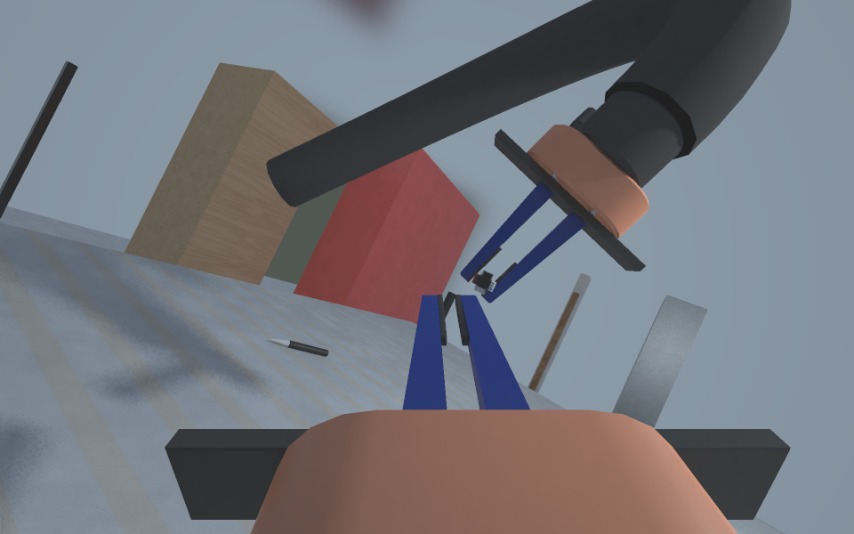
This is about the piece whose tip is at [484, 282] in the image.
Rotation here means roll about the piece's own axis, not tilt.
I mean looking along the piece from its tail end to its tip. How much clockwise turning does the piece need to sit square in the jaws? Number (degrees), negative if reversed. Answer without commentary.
-20
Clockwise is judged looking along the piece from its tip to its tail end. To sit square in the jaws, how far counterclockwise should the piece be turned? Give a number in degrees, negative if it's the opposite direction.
-20
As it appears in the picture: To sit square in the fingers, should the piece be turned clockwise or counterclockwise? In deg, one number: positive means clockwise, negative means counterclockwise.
+20
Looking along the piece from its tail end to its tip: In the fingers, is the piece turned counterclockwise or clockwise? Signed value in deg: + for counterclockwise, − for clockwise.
-20
